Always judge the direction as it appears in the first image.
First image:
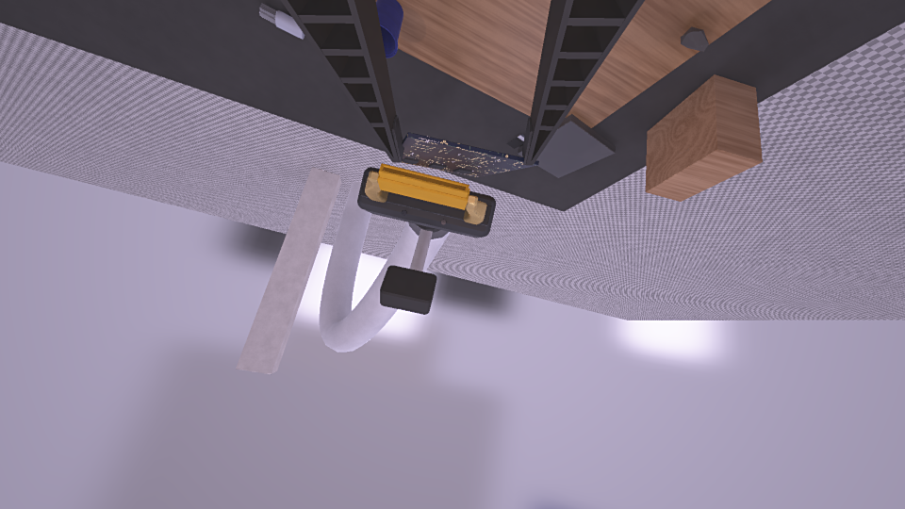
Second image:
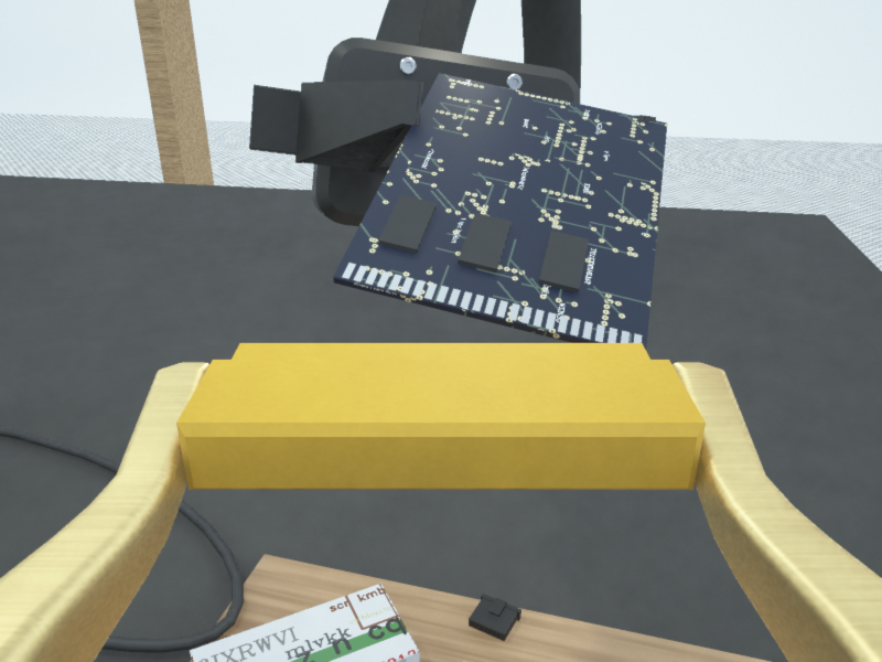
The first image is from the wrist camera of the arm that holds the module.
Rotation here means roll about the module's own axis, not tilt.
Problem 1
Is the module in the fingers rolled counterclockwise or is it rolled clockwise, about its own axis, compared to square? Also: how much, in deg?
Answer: clockwise, 7 deg
